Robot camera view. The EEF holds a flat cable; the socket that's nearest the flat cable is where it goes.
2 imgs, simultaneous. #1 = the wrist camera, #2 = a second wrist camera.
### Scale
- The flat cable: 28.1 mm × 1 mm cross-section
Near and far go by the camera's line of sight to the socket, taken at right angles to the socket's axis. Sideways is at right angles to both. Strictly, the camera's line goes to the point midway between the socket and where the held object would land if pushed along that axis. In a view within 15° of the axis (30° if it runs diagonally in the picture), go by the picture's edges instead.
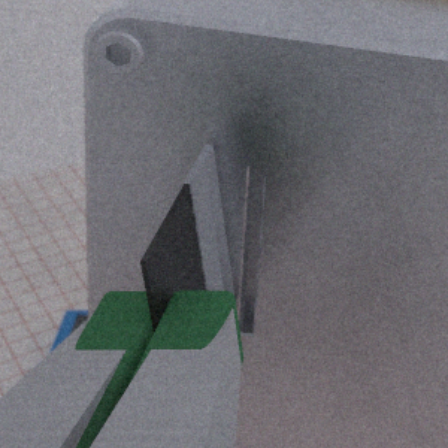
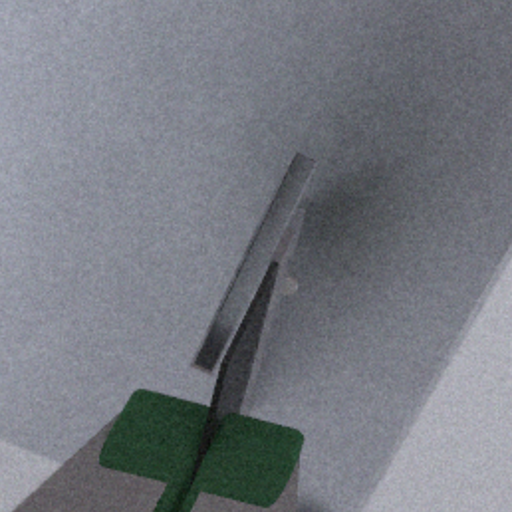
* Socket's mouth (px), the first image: (250, 255)
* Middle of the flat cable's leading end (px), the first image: (221, 230)
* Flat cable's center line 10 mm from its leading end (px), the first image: (201, 275)
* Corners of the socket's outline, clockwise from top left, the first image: (249, 168), (264, 170), (252, 335), (238, 333)
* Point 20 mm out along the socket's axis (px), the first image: (216, 355)
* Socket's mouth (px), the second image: (251, 268)
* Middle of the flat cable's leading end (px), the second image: (271, 318)
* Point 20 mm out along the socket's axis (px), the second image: (183, 388)
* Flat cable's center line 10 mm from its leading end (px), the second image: (244, 377)
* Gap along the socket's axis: 0.7 mm
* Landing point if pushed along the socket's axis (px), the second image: (273, 314)
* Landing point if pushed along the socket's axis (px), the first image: (222, 227)
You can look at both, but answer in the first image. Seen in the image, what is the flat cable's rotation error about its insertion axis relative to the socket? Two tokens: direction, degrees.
anticlockwise 9
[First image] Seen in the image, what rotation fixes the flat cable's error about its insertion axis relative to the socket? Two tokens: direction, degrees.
clockwise 9
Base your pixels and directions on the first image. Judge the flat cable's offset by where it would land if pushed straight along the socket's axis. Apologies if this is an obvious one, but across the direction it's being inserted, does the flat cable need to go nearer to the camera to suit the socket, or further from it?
further
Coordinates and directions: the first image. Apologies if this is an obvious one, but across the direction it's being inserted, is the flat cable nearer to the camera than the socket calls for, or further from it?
nearer
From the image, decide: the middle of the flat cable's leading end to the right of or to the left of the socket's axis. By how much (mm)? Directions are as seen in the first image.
Left, 5.1 mm
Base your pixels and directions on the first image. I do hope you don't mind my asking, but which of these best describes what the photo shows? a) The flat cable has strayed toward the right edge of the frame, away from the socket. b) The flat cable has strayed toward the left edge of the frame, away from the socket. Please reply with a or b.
b
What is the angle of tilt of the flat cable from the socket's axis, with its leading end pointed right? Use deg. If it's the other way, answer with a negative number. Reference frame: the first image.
1
